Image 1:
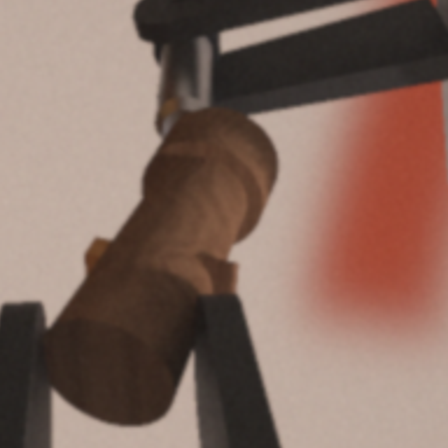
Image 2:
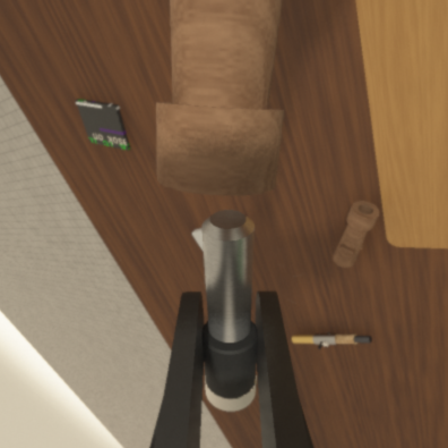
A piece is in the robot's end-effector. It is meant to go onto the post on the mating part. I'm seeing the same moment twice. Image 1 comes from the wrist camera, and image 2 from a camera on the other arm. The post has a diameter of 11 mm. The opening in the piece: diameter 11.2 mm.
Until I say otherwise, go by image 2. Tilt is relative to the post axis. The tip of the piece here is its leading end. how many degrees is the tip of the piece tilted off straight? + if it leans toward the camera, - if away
+15°
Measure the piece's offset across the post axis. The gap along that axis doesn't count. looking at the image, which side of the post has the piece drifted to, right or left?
left
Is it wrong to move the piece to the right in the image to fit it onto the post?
No
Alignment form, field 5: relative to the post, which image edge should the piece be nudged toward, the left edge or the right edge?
Right edge
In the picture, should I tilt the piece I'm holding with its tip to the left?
No
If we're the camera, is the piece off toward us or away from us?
toward us
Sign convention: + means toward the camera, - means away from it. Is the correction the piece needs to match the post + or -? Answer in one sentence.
The correction is -.
